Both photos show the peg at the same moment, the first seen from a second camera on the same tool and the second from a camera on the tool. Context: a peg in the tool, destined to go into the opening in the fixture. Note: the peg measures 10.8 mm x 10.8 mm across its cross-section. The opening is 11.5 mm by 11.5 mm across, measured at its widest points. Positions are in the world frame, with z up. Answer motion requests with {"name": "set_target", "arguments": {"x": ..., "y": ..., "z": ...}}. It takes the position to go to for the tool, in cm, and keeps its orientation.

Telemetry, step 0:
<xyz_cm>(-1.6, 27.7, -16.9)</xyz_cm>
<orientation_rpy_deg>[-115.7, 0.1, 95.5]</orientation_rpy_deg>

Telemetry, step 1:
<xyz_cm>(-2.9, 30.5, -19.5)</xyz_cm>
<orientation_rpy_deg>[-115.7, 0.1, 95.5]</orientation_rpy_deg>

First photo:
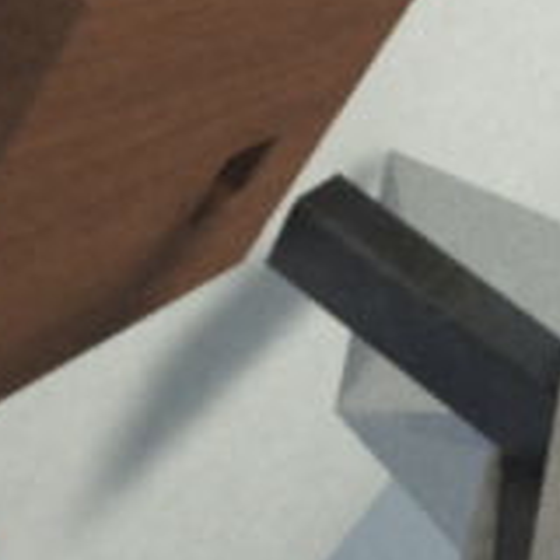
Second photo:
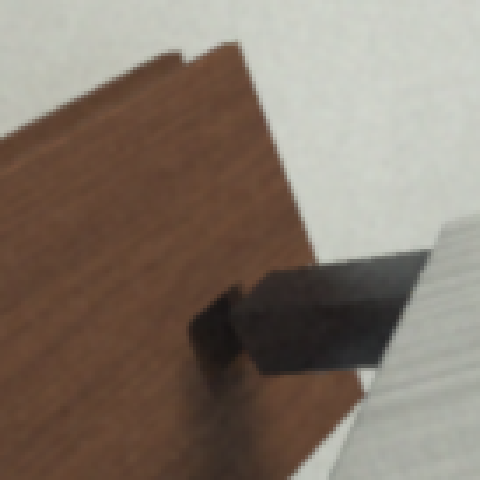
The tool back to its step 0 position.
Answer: {"name": "set_target", "arguments": {"x": -1.6, "y": 27.7, "z": -16.9}}
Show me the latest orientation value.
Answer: [-115.7, 0.1, 95.5]
